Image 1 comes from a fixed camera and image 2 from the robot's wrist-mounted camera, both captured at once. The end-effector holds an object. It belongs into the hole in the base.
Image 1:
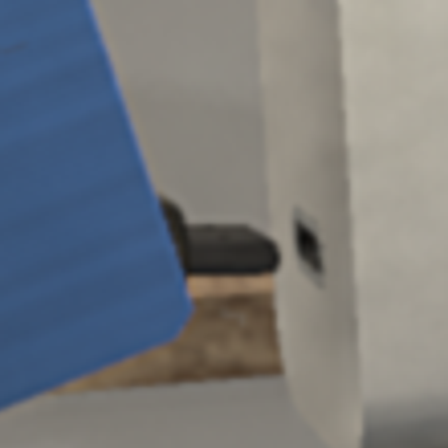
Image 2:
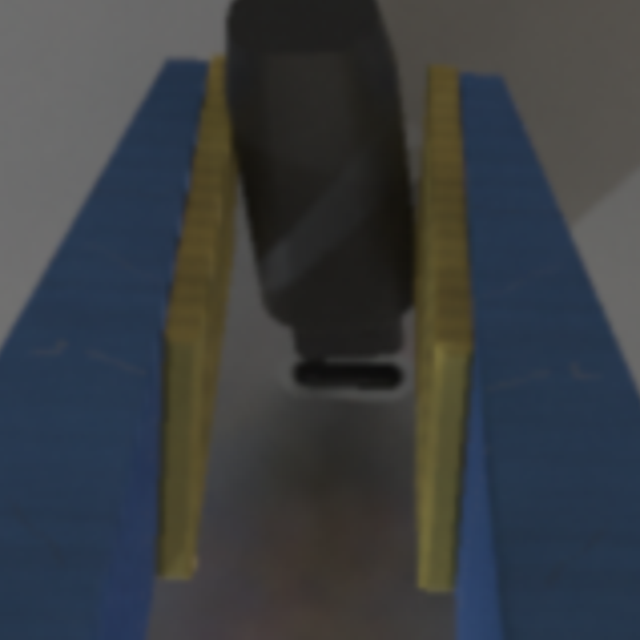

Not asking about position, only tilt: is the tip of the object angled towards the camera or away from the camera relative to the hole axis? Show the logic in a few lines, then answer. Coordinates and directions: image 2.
Tip at [350, 346]
30 mm back along its center line: [310, 75]
If it were straight, that would be at [370, 38]
The difference has a component of 34.7 px towards the camera
At about 9.8 px/mm, that's 34.7 / 9.8 = 3.5 mm
Its tail end leans asin(3.5 / 30) = 7° that way, so its tip points away from the camera
Answer: away

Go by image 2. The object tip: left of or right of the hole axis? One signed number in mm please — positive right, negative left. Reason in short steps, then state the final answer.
Tip at [350, 346], hole at [348, 375]
Gap along the axis ≈ 3.3 mm
Pushed straight in, it lands at [348, 376]
Its miss has a component of 0.0 px left
Scale that way ≈ 13.27 px/mm
Offset = 0.0 / 13.27 = 0.0 mm
Answer: 0.0

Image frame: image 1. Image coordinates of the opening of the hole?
[308, 246]

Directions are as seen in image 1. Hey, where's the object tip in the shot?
[261, 249]

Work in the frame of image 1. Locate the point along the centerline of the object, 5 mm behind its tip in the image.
[192, 250]

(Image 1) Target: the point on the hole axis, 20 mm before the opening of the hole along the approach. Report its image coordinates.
[18, 276]

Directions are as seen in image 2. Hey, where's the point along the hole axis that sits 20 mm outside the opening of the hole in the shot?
[360, 180]

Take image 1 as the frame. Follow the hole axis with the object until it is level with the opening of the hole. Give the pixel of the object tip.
[308, 244]
